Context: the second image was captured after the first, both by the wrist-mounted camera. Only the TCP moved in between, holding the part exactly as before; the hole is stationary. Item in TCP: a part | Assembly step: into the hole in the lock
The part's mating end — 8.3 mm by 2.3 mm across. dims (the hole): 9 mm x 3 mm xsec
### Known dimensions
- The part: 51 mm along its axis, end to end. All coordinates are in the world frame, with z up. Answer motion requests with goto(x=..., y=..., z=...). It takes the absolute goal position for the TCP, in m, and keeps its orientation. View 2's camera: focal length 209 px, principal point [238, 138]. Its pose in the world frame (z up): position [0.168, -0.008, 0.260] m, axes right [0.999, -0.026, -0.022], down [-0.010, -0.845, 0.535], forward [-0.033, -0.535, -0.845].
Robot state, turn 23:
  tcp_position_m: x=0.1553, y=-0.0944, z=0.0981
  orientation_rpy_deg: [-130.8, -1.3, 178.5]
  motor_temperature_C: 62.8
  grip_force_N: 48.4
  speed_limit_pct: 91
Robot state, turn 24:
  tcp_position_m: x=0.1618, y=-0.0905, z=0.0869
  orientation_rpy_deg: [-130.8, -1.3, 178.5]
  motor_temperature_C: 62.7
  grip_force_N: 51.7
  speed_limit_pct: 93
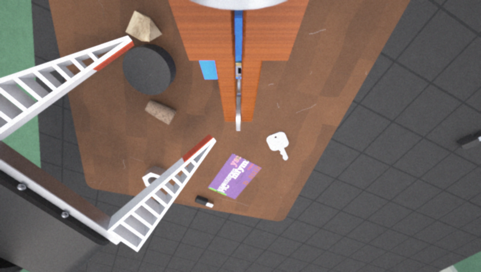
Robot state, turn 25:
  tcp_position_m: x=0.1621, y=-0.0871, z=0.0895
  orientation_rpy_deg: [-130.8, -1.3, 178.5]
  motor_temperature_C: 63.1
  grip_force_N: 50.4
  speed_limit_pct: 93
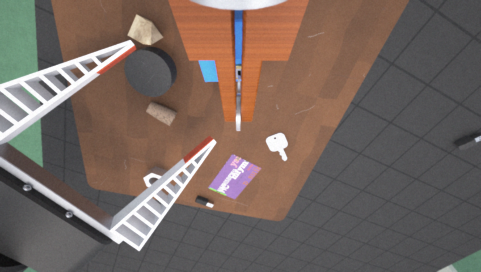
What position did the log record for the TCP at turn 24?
x=0.1618, y=-0.0905, z=0.0869
